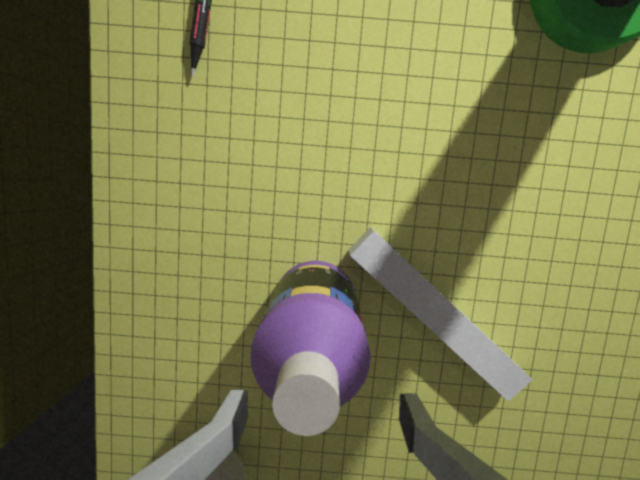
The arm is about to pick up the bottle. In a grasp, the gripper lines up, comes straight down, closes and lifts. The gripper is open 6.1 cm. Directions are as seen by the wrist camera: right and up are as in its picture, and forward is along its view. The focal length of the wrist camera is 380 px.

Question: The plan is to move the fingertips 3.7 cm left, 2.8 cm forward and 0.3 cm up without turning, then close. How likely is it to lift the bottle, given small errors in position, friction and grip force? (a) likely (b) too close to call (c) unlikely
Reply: c

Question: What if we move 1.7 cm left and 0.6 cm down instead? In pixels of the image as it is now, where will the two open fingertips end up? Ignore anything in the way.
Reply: (207, 417) and (357, 420)

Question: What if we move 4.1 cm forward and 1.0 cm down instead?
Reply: (263, 388) and (382, 391)

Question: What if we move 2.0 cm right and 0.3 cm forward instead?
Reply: (298, 400) and (446, 403)

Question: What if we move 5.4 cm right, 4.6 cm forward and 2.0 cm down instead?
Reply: (367, 403) and (484, 405)

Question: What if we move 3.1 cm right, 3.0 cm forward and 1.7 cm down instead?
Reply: (323, 412) and (449, 414)

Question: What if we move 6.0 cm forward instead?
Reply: (268, 357) and (376, 359)
